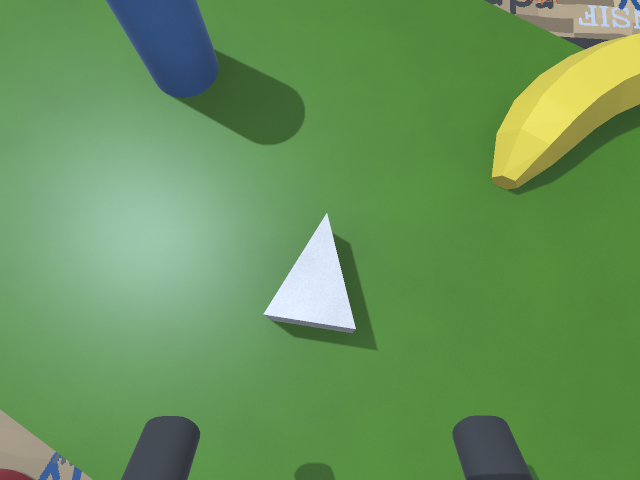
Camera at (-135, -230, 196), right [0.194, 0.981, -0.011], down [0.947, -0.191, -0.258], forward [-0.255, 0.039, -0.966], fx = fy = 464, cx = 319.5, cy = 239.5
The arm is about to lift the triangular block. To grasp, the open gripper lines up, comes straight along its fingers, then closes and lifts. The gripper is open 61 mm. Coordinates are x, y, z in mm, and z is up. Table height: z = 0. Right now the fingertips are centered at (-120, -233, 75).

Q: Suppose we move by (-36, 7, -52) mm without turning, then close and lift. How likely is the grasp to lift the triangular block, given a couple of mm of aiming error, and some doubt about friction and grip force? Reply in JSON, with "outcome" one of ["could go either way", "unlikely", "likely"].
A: {"outcome": "could go either way"}

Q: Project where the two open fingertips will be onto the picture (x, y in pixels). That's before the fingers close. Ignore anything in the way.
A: (243, 305) and (407, 304)

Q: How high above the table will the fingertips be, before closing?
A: 22 mm
